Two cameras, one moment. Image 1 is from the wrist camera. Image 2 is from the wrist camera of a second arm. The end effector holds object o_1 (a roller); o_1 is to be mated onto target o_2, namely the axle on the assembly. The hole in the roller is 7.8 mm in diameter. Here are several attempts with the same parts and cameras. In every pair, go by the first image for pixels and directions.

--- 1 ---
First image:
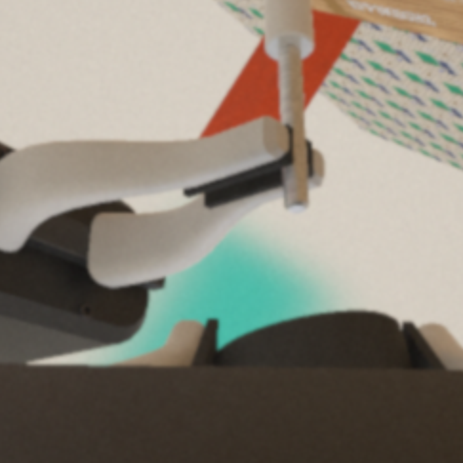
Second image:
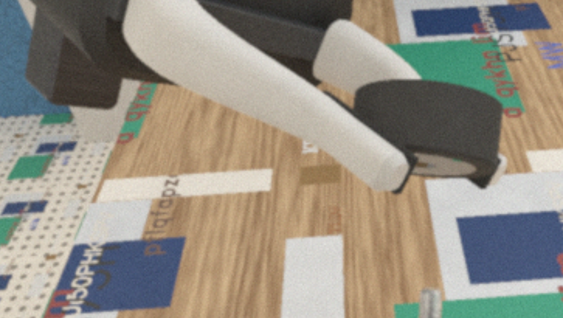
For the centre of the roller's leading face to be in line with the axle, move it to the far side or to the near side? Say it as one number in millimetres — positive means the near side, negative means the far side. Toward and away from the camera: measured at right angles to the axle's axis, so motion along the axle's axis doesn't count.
-4.5

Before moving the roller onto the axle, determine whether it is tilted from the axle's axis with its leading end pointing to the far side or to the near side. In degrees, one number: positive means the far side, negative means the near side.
+1
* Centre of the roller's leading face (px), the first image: (304, 343)

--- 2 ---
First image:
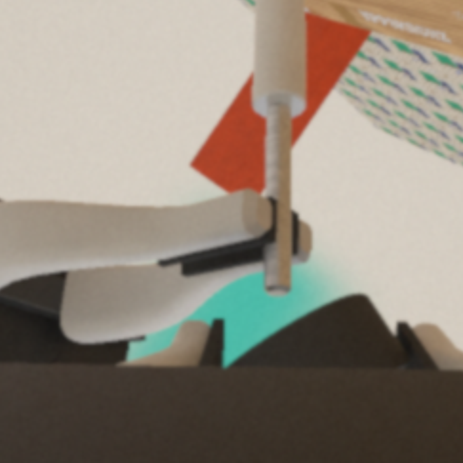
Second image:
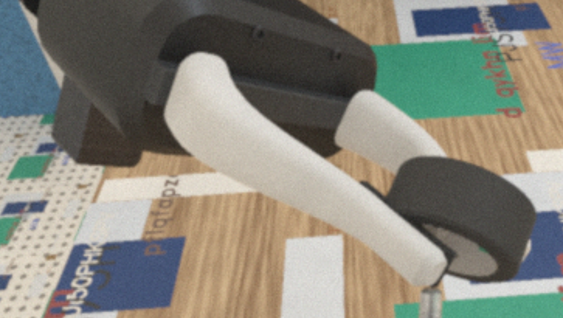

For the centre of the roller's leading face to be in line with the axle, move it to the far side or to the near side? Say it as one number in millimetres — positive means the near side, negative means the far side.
+2.5

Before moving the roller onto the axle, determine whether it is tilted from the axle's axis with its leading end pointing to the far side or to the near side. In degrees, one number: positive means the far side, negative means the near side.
-3
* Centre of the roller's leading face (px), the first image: (285, 344)

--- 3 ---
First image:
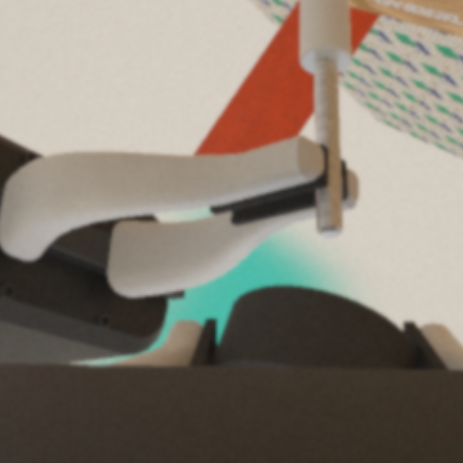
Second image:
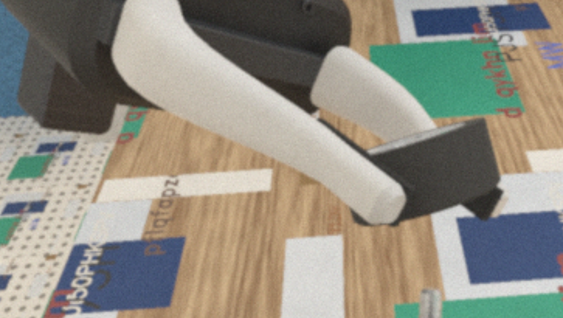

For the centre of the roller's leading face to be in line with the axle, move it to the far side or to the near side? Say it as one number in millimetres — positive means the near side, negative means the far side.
-1.1

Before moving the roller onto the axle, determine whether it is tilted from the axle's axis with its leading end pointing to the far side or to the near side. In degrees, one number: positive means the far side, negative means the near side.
+12
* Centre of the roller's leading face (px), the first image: (323, 335)

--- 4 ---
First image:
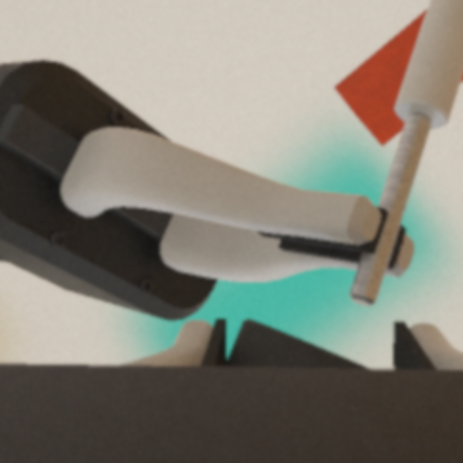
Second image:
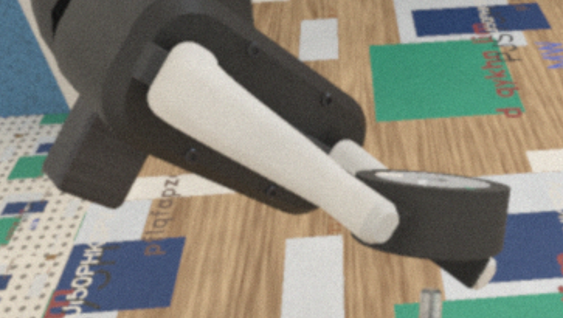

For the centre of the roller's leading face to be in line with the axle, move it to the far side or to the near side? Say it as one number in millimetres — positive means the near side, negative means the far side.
-0.7

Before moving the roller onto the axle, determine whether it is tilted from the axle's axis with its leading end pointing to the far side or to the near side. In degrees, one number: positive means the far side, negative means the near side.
-7
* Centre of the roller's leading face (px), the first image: (333, 354)

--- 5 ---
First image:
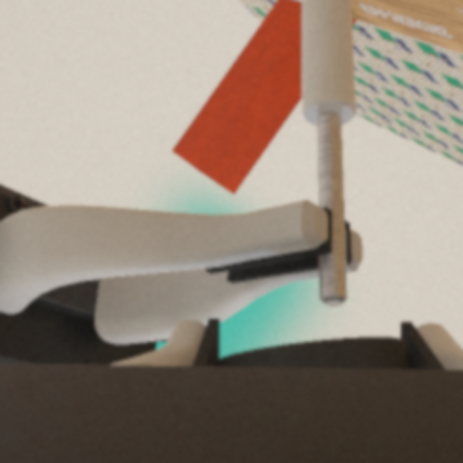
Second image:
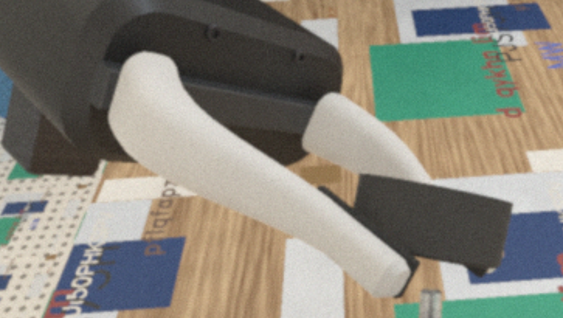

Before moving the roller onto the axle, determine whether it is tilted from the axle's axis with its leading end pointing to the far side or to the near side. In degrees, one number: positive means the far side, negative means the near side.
-7
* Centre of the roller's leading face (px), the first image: (309, 351)

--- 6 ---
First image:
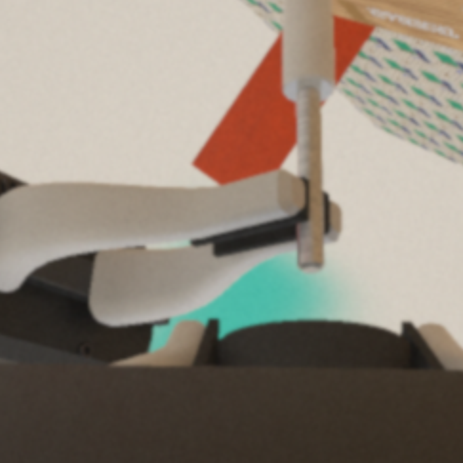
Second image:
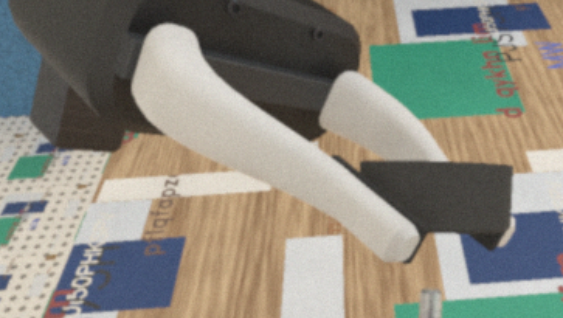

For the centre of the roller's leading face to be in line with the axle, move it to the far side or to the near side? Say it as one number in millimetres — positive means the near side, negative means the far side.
0.0

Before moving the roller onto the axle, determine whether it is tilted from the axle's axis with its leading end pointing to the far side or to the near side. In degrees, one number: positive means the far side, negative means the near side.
0
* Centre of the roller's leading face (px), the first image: (311, 344)
